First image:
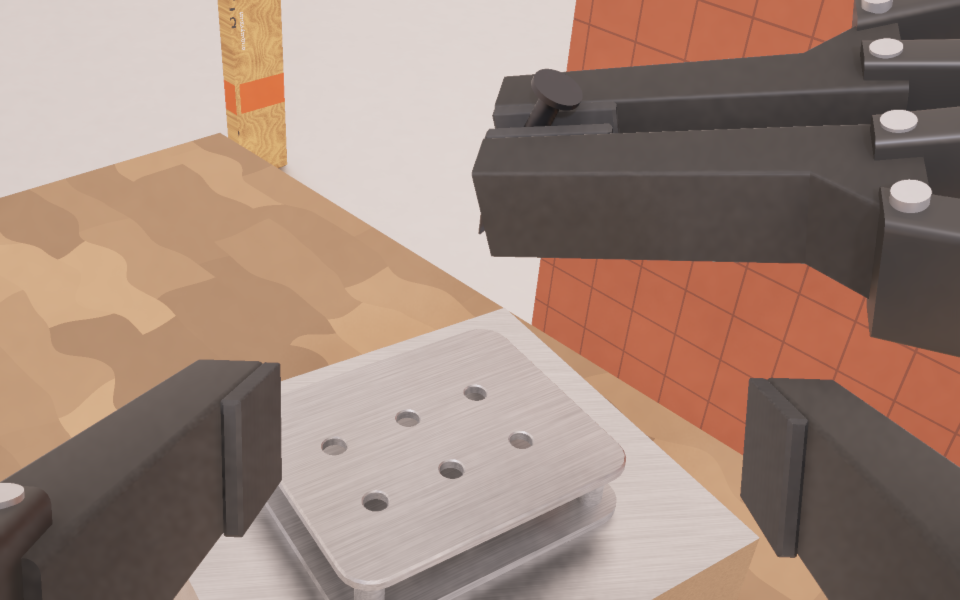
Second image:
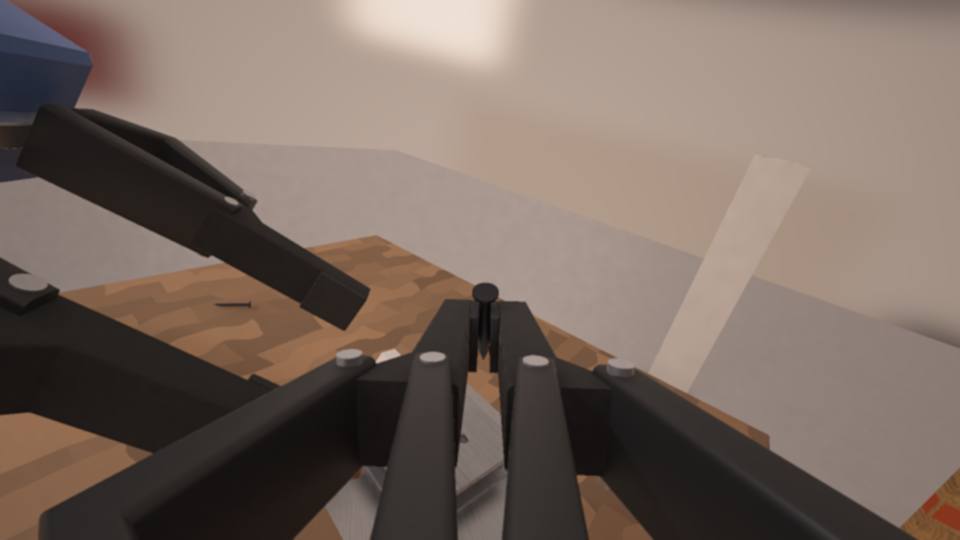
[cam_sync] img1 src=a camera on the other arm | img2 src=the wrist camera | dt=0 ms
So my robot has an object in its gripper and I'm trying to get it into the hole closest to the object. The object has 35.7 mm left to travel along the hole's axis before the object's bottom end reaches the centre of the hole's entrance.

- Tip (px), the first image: [479, 233]
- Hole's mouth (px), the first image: [475, 392]
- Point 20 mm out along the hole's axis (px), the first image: [484, 308]
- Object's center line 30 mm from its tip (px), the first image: [549, 103]
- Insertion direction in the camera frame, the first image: [-0.09, 0.81, 0.57]
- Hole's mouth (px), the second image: [462, 438]
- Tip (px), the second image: [483, 359]
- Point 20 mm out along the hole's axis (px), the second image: [474, 398]
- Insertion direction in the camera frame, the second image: [-0.21, 0.89, 0.40]
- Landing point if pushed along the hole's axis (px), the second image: [462, 434]
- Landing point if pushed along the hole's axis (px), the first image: [464, 391]
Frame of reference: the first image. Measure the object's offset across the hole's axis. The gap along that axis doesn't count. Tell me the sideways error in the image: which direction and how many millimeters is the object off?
Left, 2.1 mm
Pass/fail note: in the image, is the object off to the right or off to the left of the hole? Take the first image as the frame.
Off to the left
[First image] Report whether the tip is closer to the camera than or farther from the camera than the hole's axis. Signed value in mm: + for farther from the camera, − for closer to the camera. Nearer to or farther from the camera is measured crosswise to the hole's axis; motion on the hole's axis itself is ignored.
0.1
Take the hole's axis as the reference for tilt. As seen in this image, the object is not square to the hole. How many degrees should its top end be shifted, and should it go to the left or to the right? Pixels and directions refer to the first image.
17 degrees, to the left
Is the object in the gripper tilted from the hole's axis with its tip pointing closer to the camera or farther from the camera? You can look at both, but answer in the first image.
Farther
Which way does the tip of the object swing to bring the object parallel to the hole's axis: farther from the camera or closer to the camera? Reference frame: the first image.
Closer
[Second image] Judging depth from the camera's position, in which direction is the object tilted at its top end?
Toward the camera's position
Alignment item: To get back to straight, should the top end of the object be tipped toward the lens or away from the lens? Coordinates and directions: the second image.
The top end should be tipped 20° away from the lens.
